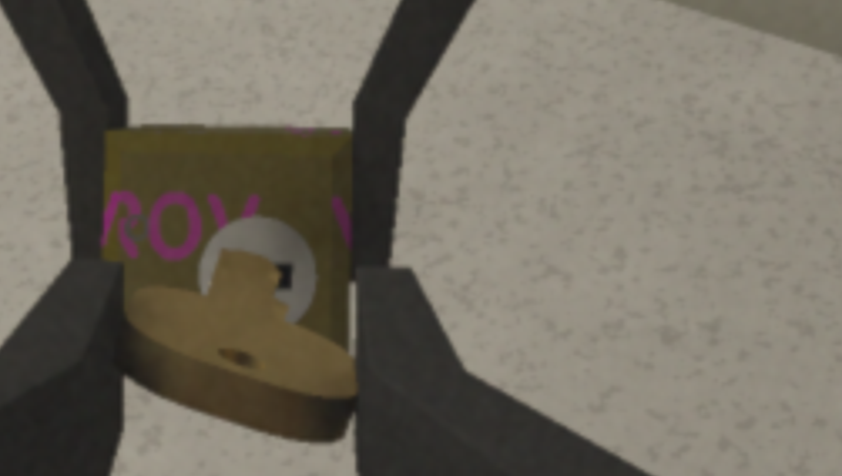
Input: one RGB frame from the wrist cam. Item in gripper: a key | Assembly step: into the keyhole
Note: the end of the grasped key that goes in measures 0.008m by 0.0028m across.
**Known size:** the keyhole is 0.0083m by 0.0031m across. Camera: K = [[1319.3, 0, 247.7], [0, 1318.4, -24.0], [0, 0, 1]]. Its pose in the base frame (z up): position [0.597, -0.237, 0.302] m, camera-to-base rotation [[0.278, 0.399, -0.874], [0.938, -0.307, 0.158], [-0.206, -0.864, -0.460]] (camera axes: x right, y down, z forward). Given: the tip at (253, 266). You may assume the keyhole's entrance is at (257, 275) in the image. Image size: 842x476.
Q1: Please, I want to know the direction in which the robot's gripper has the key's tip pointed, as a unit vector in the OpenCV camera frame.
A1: [0.04, 0.01, 1.00]
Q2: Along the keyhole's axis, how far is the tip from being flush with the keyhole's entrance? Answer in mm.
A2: Unclear from nearly end-on: roughly 4 to 21 mm. A side view would help.
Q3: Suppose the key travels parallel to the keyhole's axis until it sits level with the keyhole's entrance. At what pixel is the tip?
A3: (258, 254)
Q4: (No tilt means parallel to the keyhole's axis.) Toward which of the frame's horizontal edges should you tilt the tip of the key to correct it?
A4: Toward the bottom edge
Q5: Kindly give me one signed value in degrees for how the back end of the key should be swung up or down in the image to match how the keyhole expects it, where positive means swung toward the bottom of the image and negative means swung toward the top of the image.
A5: -4°
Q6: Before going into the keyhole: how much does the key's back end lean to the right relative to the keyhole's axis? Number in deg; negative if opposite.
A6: 2
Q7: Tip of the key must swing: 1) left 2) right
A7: 2
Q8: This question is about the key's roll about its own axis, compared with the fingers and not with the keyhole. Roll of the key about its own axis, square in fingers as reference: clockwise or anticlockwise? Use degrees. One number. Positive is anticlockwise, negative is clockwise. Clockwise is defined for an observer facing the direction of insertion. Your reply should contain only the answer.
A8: -17
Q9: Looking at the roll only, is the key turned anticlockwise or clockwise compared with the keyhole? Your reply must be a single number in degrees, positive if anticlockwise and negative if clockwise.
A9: -17
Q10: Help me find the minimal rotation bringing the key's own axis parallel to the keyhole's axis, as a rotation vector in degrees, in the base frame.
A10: [-1, -5, -1]
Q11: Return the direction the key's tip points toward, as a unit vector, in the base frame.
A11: [-0.86, 0.19, -0.47]
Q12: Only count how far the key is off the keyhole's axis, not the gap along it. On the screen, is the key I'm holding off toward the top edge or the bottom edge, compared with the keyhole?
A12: top
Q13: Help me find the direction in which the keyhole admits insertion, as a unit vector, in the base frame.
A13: [-0.81, 0.20, -0.54]
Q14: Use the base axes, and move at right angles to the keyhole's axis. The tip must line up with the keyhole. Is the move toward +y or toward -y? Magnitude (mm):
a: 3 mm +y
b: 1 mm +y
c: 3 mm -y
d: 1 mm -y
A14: d
